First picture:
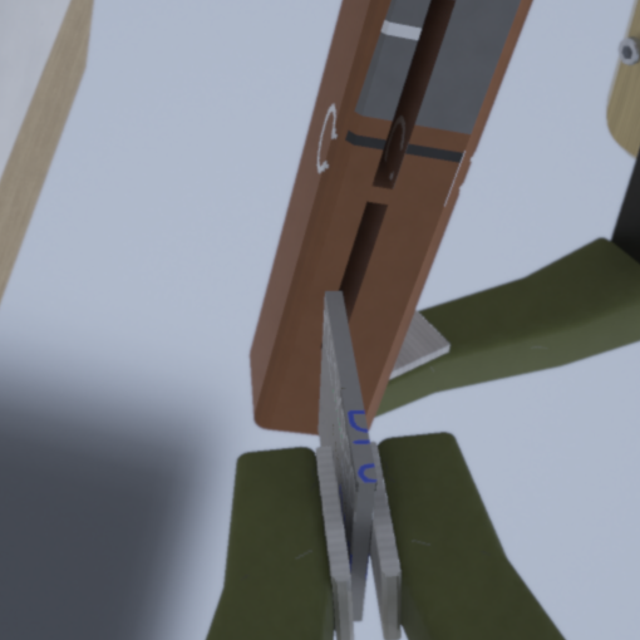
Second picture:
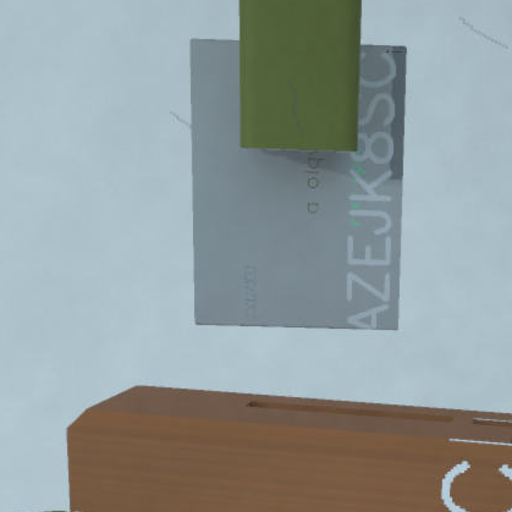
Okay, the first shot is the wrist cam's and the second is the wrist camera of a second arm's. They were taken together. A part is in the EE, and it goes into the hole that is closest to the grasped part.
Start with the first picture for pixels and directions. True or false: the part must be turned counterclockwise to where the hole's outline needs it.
False
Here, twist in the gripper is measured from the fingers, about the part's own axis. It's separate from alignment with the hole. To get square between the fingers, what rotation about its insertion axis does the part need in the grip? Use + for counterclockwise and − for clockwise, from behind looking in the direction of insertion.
5°
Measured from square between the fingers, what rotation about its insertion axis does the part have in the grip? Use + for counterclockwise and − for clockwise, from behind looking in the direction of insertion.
-5°
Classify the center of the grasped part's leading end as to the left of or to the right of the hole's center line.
Left
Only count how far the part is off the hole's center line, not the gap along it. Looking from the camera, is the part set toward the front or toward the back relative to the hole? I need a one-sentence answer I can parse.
It is set toward the back.
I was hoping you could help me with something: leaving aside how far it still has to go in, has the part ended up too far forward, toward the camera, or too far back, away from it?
back
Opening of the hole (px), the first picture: (352, 280)
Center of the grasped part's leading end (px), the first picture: (329, 363)
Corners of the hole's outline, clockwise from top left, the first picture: (366, 201), (388, 204), (339, 351), (319, 349)
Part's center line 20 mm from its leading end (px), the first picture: (347, 475)
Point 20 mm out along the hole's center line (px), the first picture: (371, 380)
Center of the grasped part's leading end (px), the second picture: (297, 326)
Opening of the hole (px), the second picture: (348, 411)
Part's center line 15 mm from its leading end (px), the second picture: (298, 198)
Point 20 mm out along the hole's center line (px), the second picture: (352, 240)
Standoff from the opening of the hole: 9 mm
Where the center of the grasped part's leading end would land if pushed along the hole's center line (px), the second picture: (296, 402)
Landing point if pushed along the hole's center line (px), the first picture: (322, 319)
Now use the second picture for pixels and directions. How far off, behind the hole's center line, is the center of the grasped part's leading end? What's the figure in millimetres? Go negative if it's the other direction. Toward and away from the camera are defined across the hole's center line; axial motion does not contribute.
4
